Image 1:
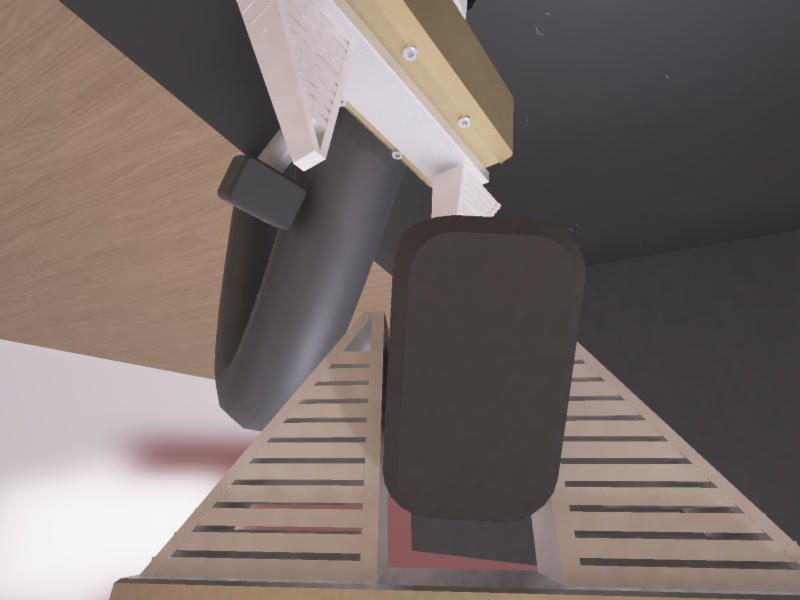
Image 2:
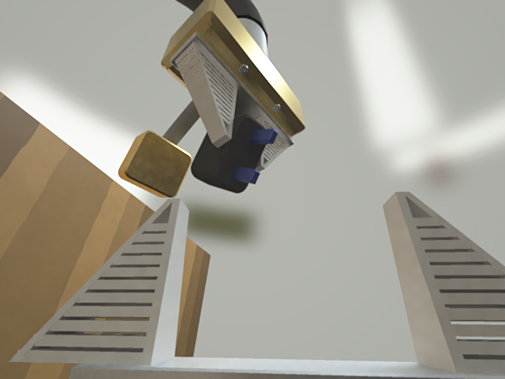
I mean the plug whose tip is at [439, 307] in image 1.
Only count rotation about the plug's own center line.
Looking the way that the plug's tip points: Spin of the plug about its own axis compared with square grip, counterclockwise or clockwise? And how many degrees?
5° clockwise
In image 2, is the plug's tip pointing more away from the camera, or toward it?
Toward
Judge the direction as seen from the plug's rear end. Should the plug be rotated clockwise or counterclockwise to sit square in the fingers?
Counterclockwise
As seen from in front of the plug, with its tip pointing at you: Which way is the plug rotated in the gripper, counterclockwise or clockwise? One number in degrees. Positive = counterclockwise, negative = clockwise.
5
